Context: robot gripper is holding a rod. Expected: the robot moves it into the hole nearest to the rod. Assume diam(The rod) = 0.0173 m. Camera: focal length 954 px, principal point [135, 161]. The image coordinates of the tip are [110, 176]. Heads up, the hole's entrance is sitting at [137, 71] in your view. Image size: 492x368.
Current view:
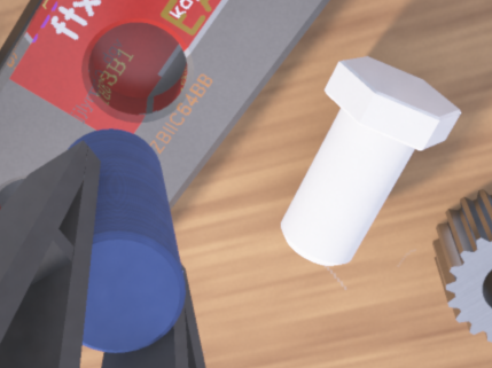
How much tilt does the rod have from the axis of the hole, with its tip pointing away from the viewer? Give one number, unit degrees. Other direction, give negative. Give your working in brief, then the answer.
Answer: If it were straight, the rod would be seen about 28° from end-on
It's seen about 21° from end-on
Its back end leans 28 - 21 = 7° toward the viewer, so its tip points away from the viewer
=> +7
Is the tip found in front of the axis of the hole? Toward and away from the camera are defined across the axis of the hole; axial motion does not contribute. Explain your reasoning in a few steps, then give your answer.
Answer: Tip at [110, 176], hole at [137, 71]
Gap along the axis ≈ 37.7 mm
Pushed straight in, it lands at [123, 88]
Its miss has a component of 18.4 px away from the viewer
Scale that way ≈ 4.66 px/mm
Offset = 18.4 / 4.66 = 3.9 mm
=> no
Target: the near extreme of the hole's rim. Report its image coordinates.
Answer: [144, 24]
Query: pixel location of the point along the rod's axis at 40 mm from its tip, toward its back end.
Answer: [117, 292]
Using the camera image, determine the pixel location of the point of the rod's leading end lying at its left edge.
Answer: [63, 171]
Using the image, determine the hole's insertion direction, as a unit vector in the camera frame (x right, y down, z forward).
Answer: [0.05, -0.45, 0.89]
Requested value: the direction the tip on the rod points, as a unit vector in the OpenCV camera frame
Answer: [-0.05, -0.35, 0.94]
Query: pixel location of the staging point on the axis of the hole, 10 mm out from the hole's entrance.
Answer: [135, 91]
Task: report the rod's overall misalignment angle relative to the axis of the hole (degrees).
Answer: 8 degrees
